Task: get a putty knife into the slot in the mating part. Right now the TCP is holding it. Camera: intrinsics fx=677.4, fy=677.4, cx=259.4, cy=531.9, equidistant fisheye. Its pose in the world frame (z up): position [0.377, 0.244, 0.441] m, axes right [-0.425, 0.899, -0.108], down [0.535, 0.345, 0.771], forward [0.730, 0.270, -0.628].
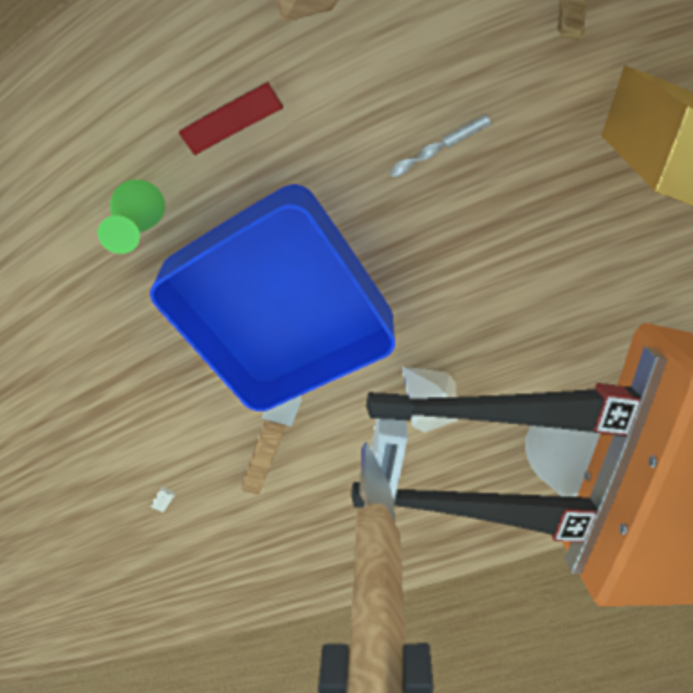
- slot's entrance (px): (385, 476)
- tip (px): (378, 464)
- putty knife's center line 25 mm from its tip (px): (378, 504)
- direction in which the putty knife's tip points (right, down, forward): [0.14, -0.60, 0.79]
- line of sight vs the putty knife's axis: 31°
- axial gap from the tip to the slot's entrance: 0.2 mm
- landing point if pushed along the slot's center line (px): (378, 464)
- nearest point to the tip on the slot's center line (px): (385, 476)
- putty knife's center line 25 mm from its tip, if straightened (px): (377, 504)
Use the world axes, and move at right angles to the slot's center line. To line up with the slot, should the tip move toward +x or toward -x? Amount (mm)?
+x, 2.8 mm
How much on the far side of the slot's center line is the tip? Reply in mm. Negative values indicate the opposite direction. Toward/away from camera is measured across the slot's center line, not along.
-5.2
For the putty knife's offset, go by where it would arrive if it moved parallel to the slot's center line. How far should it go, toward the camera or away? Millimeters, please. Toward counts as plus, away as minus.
-5.2 mm
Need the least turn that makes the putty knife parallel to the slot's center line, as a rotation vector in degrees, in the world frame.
[0, 1, 0]
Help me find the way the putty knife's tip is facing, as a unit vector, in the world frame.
[0.19, 0.13, -0.97]
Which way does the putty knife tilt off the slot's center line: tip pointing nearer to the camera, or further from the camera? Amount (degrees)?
further, 1°
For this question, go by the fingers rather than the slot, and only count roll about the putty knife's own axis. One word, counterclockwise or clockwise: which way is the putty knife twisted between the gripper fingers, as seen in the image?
counterclockwise
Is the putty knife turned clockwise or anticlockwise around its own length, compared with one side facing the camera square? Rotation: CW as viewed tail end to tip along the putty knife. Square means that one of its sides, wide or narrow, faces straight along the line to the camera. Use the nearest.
anticlockwise
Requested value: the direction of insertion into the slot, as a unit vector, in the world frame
[0.18, 0.13, -0.97]
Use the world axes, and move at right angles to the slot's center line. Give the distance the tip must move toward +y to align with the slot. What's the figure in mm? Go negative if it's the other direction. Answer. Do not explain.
5.0
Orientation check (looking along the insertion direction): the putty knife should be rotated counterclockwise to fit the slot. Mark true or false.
False
